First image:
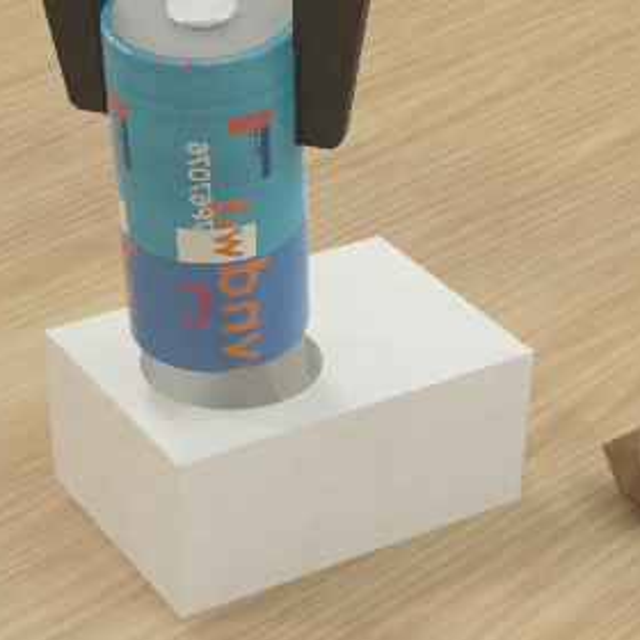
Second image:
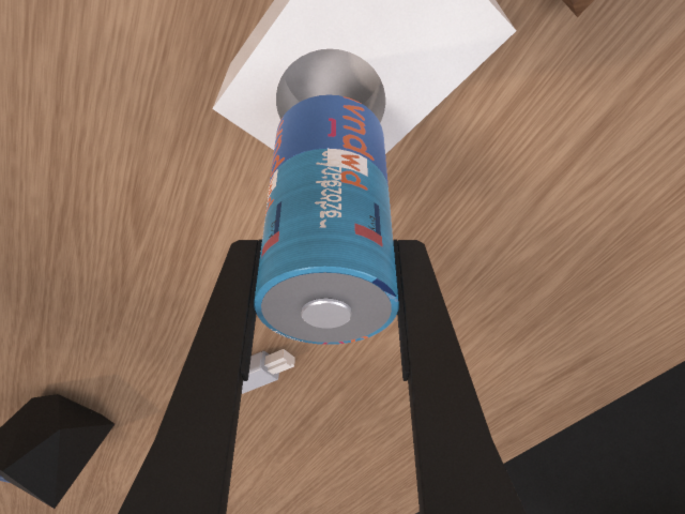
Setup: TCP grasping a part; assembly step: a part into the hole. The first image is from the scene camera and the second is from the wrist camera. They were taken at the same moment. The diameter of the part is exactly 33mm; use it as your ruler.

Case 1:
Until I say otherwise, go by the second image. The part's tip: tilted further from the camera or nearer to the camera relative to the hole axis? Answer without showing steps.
Nearer

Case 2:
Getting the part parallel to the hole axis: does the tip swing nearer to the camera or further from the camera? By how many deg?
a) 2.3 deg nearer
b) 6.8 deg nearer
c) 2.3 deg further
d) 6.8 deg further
d

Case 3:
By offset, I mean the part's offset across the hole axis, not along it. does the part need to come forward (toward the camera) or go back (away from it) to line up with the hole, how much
forward, 6 mm

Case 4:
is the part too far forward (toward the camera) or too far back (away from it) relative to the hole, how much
too far back, 6 mm
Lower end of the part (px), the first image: (219, 318)
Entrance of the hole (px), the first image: (231, 360)
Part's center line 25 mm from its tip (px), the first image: (212, 201)
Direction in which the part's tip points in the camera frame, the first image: [0.04, 0.71, 0.70]
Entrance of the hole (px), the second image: (330, 103)
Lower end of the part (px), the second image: (330, 141)
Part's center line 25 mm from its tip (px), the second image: (328, 199)
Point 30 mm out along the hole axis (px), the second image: (328, 157)
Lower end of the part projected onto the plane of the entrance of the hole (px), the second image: (330, 121)
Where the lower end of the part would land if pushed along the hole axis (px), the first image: (219, 376)

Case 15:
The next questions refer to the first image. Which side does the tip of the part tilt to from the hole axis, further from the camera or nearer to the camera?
Further

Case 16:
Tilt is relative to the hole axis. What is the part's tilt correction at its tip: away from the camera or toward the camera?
The tip needs 6.5° toward the camera.
